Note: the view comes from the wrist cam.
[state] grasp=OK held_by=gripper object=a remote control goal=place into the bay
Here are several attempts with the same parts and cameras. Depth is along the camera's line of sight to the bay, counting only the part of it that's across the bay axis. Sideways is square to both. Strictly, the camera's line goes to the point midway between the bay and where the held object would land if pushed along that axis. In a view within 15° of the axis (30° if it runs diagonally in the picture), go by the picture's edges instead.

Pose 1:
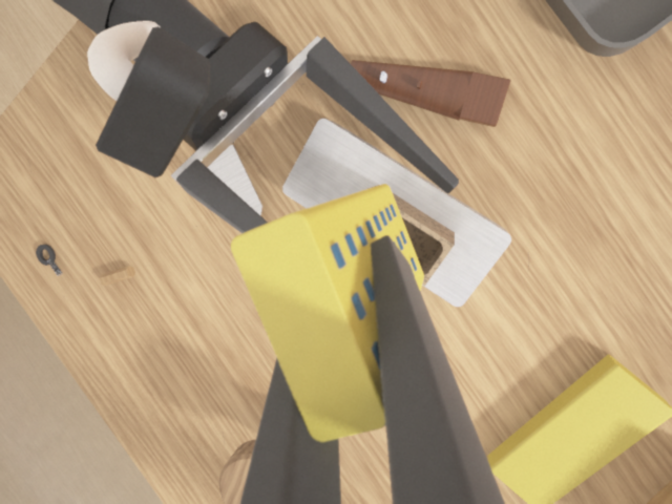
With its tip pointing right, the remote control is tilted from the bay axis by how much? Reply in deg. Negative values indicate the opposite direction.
0
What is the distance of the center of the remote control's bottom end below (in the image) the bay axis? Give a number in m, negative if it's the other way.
-0.0087
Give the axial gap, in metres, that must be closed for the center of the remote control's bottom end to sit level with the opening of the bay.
Hard to tell from nearly end-on: probably 0.0440 to 0.0690 m. A side view would settle it.

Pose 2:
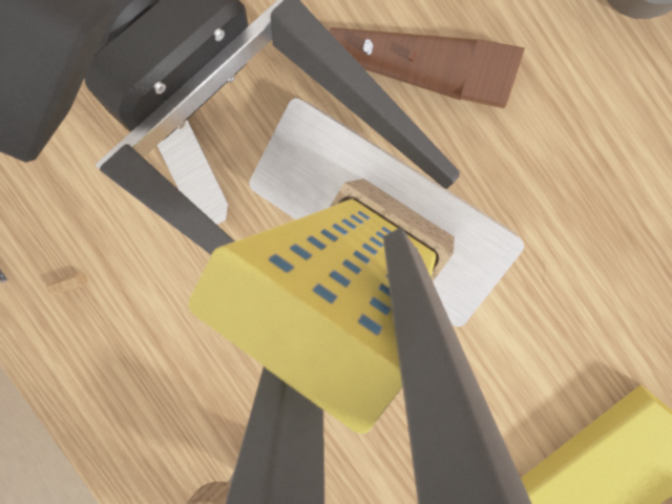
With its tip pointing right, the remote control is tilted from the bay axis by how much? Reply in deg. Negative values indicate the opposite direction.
0
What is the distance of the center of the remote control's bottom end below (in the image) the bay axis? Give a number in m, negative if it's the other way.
-0.0012
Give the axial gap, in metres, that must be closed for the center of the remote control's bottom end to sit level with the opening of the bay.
Hard to tell from nearly end-on: probably 0.0000 to 0.0150 m. A side view would settle it.

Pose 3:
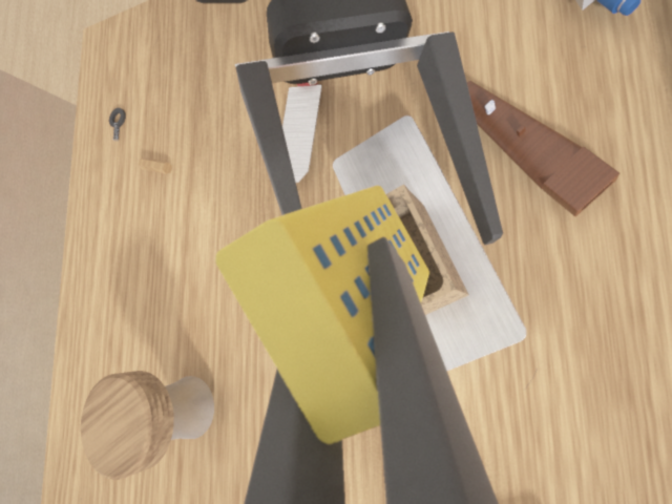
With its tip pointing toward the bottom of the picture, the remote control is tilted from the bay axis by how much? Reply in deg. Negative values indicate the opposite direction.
-13
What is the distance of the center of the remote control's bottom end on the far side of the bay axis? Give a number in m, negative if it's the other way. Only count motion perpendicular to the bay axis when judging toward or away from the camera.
0.0013
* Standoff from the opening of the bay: 0.0187 m

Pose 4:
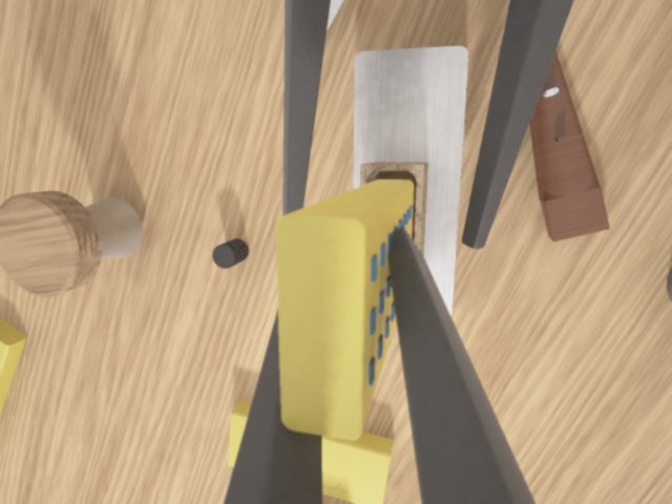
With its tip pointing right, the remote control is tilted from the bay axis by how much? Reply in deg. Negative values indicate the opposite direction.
0
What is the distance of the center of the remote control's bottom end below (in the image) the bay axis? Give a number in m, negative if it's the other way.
0.0005
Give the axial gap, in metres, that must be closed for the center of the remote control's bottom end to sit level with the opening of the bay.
Hard to tell from nearly end-on: probably 0.0040 to 0.0250 m. A side view would settle it.

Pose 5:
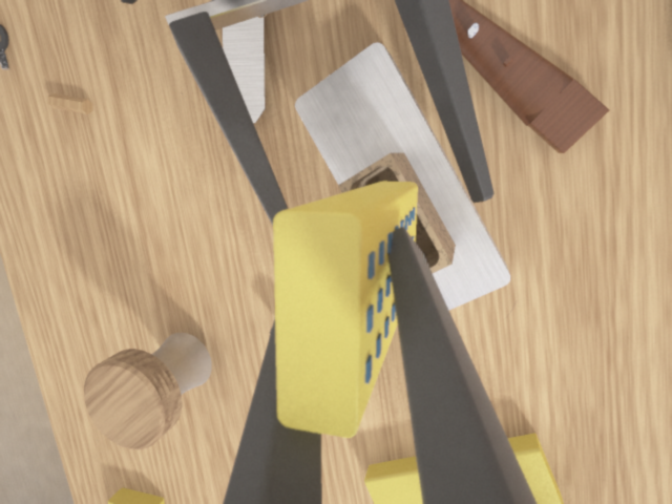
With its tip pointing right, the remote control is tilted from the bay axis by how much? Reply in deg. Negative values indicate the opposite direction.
-2
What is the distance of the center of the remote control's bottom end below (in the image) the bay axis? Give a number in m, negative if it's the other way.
0.0030
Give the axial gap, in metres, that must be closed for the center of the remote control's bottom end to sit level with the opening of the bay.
Hard to tell from nearly end-on: probably 0.0030 to 0.0240 m. A side view would settle it.

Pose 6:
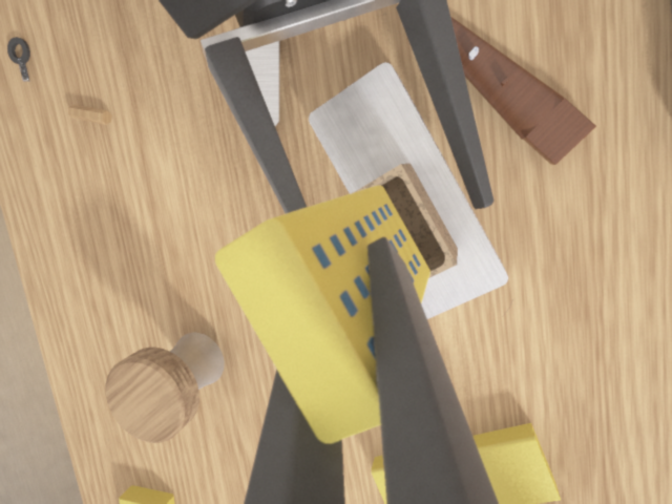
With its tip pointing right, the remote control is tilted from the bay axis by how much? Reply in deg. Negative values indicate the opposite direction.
0
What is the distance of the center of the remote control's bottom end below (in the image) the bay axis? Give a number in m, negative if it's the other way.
0.0000
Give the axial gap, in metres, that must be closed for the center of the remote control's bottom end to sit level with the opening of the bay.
Hard to tell from nearly end-on: probably 0.0220 to 0.0450 m. A side view would settle it.

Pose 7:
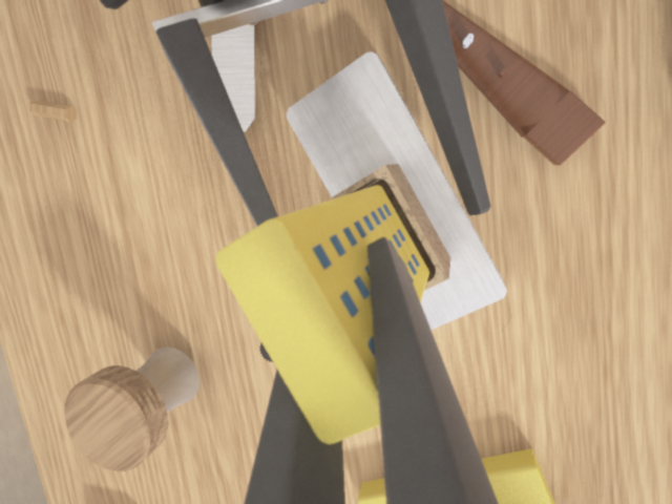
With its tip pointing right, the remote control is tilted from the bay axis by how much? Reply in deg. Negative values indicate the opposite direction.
0
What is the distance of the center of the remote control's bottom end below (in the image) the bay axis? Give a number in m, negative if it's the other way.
0.0000
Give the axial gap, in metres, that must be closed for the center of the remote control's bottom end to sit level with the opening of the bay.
Hard to tell from nearly end-on: probably 0.0000 to 0.0160 m. A side view would settle it.

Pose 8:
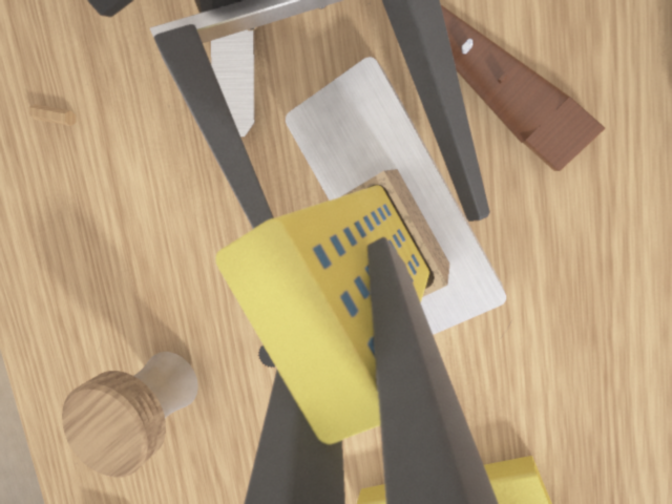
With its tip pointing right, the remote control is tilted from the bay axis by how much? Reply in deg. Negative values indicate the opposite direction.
0
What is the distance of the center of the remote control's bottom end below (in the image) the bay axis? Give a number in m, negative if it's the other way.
-0.0024
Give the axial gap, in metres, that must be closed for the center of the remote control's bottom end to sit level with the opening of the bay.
Hard to tell from nearly end-on: probably 0.0000 to 0.0150 m. A side view would settle it.
